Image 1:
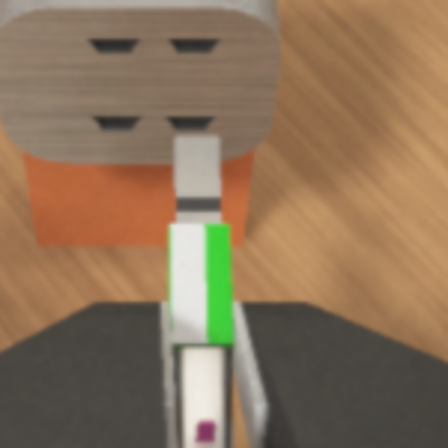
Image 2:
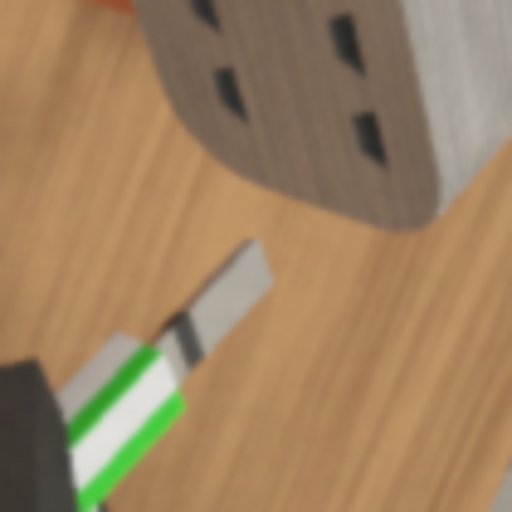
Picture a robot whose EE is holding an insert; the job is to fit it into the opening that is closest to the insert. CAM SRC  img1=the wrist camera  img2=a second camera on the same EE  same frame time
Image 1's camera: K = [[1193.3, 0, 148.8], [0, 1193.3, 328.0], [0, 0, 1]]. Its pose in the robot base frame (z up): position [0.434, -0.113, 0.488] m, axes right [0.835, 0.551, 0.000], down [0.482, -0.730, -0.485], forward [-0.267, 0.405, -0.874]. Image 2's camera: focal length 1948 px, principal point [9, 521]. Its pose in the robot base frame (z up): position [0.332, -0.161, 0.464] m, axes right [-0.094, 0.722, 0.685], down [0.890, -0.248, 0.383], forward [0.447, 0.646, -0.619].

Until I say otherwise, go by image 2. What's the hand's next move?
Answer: It's lined up and straight, so push it straight in.
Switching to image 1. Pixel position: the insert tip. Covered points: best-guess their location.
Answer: [196, 141]
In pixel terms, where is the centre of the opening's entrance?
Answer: [194, 46]
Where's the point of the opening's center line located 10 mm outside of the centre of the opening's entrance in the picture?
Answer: [195, 103]
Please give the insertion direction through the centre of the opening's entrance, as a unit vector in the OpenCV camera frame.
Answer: [0.00, -0.87, 0.49]
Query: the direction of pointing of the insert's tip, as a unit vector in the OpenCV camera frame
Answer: [0.00, -0.87, 0.49]
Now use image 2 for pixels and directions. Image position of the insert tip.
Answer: [257, 256]
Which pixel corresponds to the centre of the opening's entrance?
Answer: [368, 138]
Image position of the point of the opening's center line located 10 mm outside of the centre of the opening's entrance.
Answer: [301, 209]
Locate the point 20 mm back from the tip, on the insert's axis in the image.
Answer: [112, 410]
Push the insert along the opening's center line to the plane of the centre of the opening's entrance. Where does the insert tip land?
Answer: [368, 138]
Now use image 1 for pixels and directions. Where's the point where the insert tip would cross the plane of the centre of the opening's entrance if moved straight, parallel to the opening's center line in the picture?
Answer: [194, 46]
